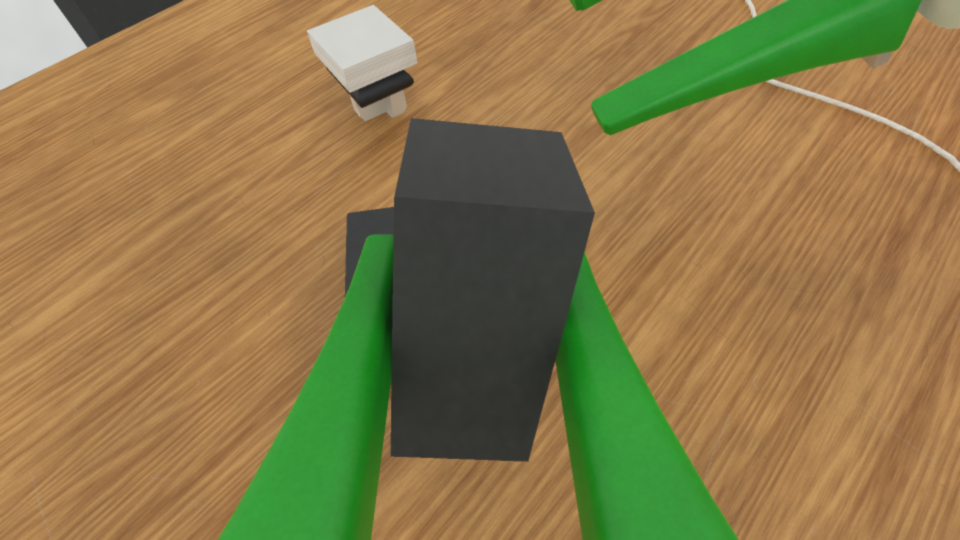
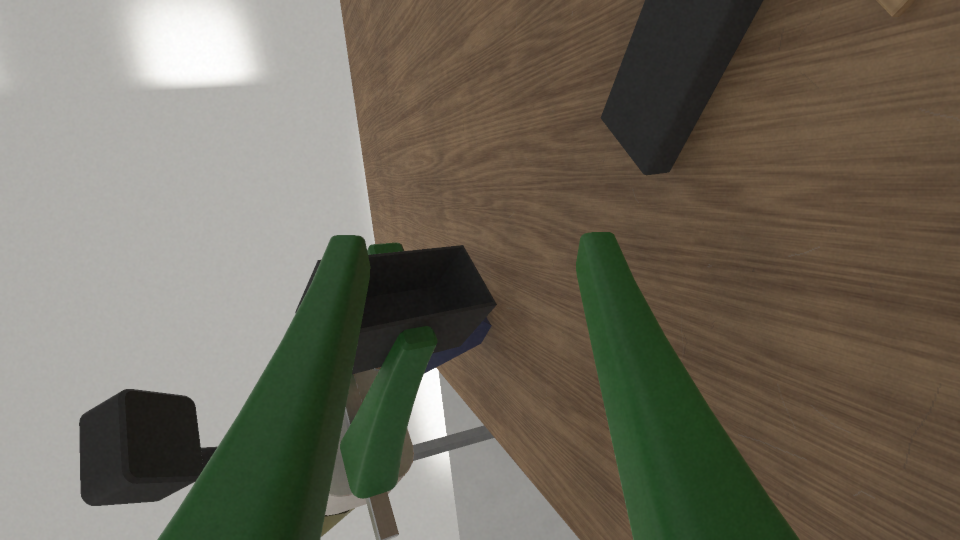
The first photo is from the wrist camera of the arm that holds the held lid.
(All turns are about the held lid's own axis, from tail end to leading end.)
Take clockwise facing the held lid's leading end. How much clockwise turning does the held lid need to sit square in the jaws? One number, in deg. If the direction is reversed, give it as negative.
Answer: 6

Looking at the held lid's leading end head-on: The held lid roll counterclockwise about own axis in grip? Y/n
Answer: yes

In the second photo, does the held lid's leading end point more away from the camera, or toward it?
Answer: toward
